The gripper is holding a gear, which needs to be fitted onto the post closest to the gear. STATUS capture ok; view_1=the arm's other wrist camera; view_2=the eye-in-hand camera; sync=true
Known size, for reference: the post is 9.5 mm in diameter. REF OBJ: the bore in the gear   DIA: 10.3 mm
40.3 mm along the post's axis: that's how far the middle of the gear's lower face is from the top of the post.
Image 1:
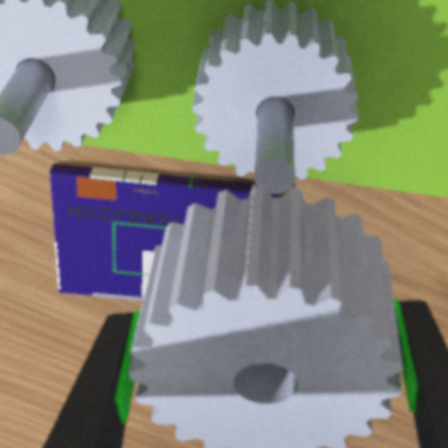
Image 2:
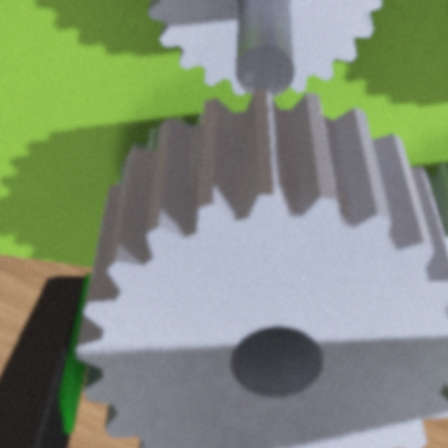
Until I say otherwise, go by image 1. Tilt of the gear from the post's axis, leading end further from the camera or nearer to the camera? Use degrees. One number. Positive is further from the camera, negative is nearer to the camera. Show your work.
Leading end at (270, 280)
20 mm back along its center line: (266, 365)
If it were straight, that would be at (268, 361)
The difference has a component of 4.4 px further from the camera
At about 4.27 px/mm, that's 4.4 / 4.27 = 1.0 mm
Its back end leans asin(1.0 / 20) = 3° that way, so its leading end points nearer to the camera
=> -3
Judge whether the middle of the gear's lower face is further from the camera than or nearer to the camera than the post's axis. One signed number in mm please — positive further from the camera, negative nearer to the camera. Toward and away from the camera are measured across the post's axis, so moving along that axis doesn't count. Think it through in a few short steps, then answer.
Image 1: leading end at (270, 280), post at (274, 176)
Image 2: leading end at (270, 240), post at (265, 72)
Let g be the gap along the axis, d the offset away from image 1's camera, and s the offset to the right in image 1
s ≈ -0.6 mm
In image 1 it looks 19.0 mm out along the axis: 0.54 g + 0.84 d = 19.0
In image 2 it looks 21.7 mm out along the axis: 0.47 g - 0.88 d - 0.05 s = 21.7
Solving: g = 40.1 mm, d = -3.2 mm
=> -3.2
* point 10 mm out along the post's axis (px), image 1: (274, 201)
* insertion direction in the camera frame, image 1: [0.01, -0.61, 0.80]
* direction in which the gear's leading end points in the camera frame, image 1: [0.03, -0.65, 0.76]
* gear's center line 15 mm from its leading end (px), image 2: (274, 312)
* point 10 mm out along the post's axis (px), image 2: (265, 103)
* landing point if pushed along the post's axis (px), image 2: (267, 89)
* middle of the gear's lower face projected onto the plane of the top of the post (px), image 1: (272, 164)
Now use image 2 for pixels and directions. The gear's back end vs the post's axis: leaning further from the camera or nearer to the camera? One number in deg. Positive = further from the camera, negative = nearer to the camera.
-3
